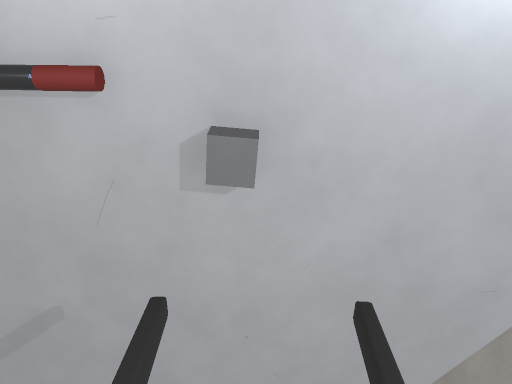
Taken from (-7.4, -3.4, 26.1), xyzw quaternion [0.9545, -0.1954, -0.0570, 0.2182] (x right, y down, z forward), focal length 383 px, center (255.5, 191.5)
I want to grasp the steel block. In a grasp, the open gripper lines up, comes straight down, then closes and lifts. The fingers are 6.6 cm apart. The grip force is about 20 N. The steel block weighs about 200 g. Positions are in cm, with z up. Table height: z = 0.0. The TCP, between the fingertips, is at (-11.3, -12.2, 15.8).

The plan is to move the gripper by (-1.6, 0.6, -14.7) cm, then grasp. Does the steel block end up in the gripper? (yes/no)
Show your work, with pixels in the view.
Open fingertips: (191, 158) and (285, 160)
Their height above the table: 1.1 cm
Way in: clear.
The fingers overlap it by 0.9 cm from their tips.
Width at the pads: 3.4 cm
Once gripped, the pads press on it head-on.
Weight: about 200 g
Center of mass: (232, 157), 0.2 cm horizontally from the middle of where it's gripped
The pads can hold that.
Answer: yes

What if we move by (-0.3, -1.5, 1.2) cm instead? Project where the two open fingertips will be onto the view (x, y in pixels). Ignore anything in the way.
(173, 365) and (367, 370)

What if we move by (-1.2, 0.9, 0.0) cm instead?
(126, 297) and (314, 302)

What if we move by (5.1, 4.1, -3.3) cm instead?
(255, 122) and (438, 124)

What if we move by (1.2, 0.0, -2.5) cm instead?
(207, 254) and (370, 257)
